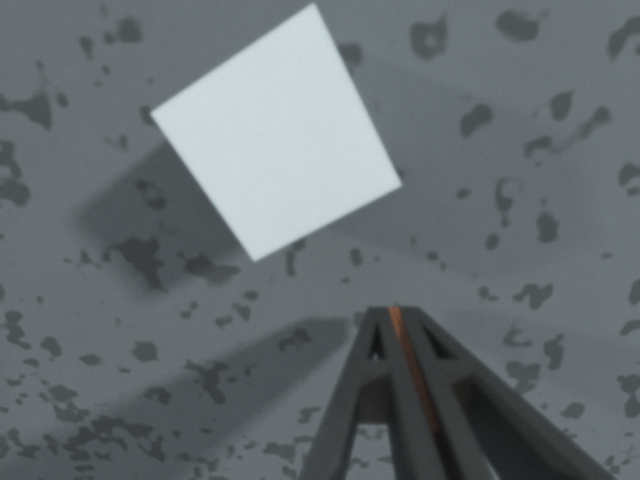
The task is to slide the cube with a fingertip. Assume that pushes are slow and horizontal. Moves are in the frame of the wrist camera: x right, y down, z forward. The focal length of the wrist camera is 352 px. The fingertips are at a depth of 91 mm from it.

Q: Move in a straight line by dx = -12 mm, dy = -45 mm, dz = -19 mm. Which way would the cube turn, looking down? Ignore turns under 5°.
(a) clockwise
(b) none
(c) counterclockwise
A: c
